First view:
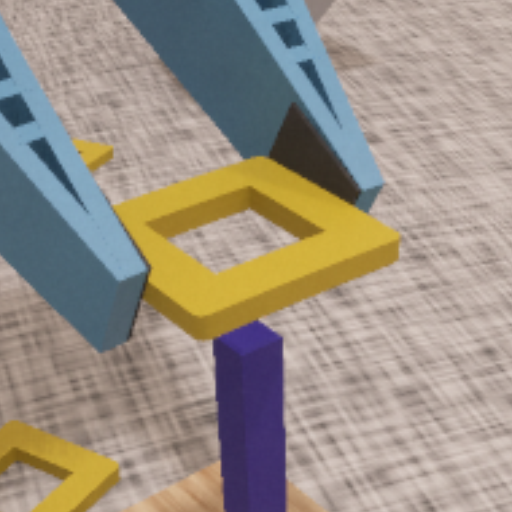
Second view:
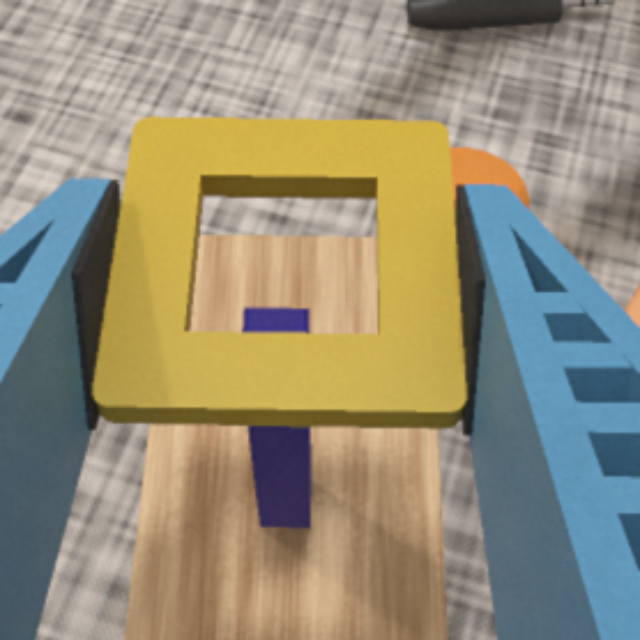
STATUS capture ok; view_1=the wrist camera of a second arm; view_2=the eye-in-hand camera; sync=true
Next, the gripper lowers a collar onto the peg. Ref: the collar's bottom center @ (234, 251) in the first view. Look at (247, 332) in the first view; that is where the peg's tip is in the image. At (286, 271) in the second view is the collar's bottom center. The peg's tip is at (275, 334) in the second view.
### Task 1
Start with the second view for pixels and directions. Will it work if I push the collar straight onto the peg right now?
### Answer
Yes. It's lined up and straight, so push it straight on.

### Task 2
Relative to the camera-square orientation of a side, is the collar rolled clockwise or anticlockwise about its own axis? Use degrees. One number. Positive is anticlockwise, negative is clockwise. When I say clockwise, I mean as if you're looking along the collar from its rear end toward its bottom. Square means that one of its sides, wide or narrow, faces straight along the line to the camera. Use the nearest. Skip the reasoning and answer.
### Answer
-4

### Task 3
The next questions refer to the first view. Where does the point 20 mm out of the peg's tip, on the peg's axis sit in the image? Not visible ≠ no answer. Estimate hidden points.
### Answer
(244, 217)

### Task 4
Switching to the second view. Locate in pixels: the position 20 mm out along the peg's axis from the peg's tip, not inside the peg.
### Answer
(268, 240)

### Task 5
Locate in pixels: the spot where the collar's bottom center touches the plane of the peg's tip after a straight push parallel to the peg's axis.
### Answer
(289, 338)

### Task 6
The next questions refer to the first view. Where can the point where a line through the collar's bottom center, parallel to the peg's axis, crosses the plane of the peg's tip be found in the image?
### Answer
(236, 335)
